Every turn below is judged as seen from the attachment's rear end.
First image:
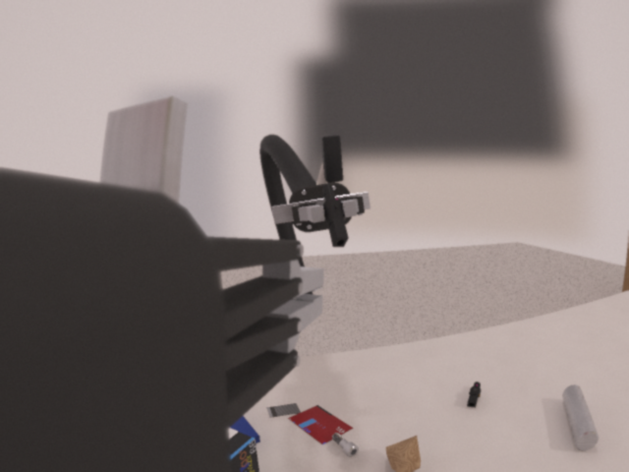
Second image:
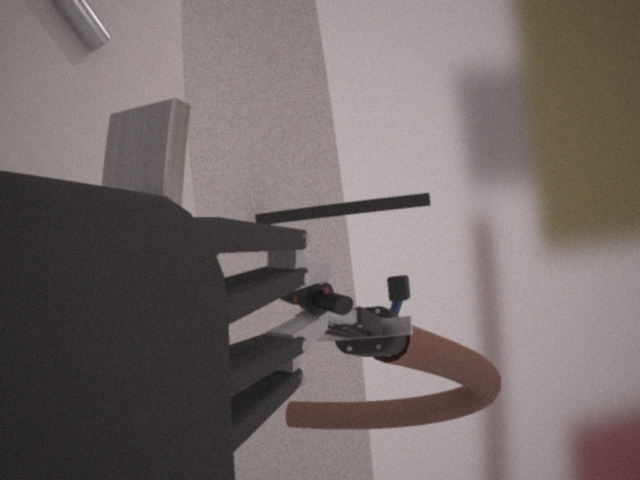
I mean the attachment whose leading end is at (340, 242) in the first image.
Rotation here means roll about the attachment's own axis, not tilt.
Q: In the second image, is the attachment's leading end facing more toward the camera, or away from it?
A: away

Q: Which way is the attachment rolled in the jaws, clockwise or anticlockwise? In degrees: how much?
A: anticlockwise, 18 deg
